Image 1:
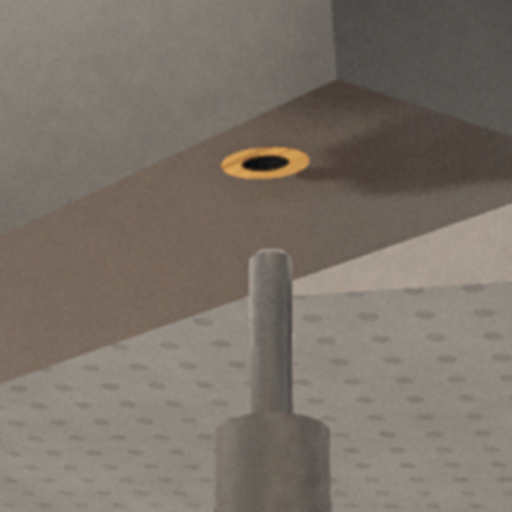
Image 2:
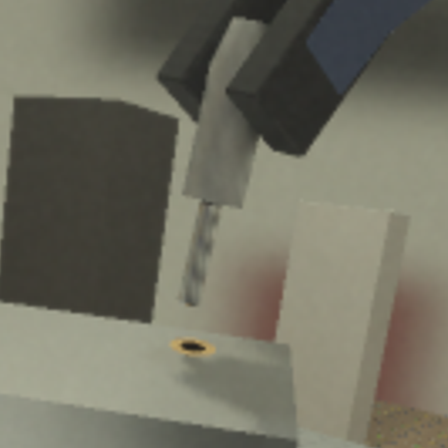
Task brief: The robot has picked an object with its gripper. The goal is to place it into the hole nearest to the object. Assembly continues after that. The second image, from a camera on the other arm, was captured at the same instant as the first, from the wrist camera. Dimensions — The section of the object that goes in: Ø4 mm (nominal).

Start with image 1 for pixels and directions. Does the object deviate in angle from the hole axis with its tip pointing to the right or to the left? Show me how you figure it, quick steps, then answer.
Tip at (270, 255)
20 mm back along its center line: (272, 453)
If it were straight, that would be at (285, 462)
The difference has a component of 12.0 px to the left
At about 10.92 px/mm, that's 12.0 / 10.92 = 1.1 mm
Its tail end leans asin(1.1 / 20) = 3° that way, so its tip points to the right
Final answer: Right
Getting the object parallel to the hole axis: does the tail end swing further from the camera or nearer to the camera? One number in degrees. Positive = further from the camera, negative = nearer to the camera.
10
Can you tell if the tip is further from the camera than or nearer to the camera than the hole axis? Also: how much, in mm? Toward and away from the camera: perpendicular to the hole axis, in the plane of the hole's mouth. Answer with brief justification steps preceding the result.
Image 1: tip at (270, 255), hole at (265, 163)
Image 2: tip at (187, 304), hole at (192, 347)
Let g be the gap along the axis, d the offset away from image 1's camera, and s the offset to the right in image 1
s ≈ -0.1 mm
In image 1 it looks 8.6 mm out along the axis: 0.94 g + 0.34 d = 8.6
In image 2 it looks -1.8 mm across the axis (right is positive): -0.73 d + 0.68 s = -1.8
Solving: g = 8.3 mm, d = 2.4 mm
Final answer: Further, 2.4 mm
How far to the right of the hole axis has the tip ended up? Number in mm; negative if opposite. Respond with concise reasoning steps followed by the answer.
Tip at (270, 255), hole at (265, 163)
Gap along the axis ≈ 8.3 mm
Pushed straight in, it lands at (265, 171)
Its miss has a component of 0.9 px to the left
Scale that way ≈ 10.52 px/mm
Offset = 0.9 / 10.52 = 0.1 mm
Final answer: -0.1
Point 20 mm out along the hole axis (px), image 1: (279, 369)
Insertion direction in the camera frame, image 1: [-0.07, -0.98, 0.18]
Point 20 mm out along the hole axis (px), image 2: (207, 238)
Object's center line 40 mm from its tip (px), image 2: (243, 64)
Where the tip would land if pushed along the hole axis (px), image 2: (182, 348)
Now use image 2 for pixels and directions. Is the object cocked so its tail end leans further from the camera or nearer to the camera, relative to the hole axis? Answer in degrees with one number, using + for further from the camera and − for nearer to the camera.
9
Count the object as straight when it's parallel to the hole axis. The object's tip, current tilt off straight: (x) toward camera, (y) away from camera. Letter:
x
